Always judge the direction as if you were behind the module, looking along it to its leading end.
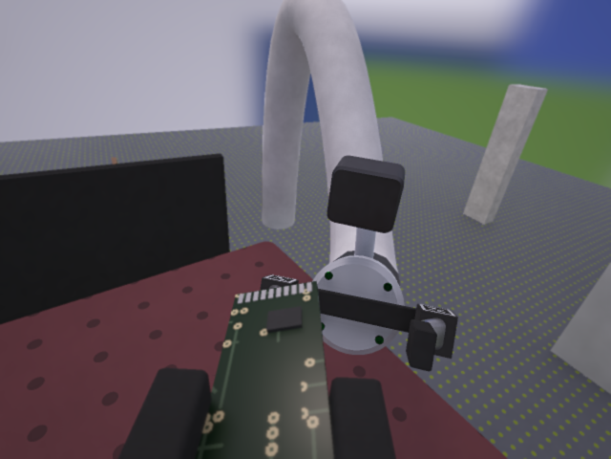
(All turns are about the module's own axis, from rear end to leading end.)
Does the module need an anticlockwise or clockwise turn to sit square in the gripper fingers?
clockwise
